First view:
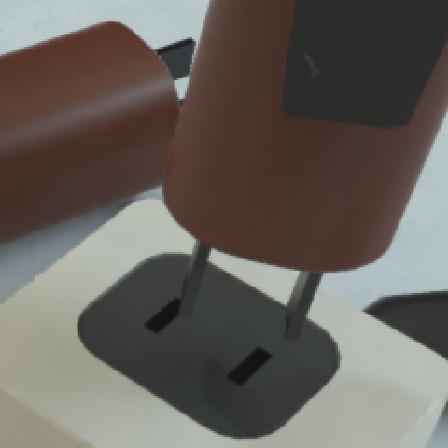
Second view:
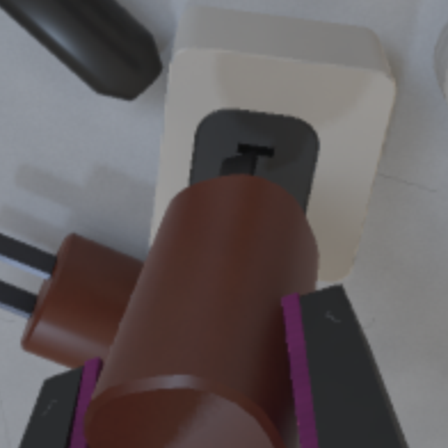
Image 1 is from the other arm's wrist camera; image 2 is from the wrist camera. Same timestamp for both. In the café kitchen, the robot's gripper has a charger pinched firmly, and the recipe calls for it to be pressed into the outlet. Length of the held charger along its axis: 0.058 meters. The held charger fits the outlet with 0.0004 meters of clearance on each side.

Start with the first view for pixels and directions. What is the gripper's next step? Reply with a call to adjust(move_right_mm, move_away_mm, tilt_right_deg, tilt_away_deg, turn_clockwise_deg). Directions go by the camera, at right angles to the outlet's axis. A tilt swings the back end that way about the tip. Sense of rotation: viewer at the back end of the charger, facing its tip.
adjust(-2.8, 1.4, -3, -7, 30)
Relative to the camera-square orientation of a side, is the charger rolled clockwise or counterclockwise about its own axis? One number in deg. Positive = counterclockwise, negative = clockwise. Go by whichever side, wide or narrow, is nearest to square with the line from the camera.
+7
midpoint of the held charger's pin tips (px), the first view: (238,313)
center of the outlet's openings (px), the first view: (207,340)
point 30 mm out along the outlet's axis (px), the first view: (256,146)
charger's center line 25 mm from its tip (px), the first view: (300,131)
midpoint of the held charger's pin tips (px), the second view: (253,185)
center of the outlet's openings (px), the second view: (251,178)
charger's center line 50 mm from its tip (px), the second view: (199,410)
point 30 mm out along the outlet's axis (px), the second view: (250,287)
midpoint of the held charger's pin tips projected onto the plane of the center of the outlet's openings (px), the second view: (253,164)
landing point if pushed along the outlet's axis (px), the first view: (227,353)
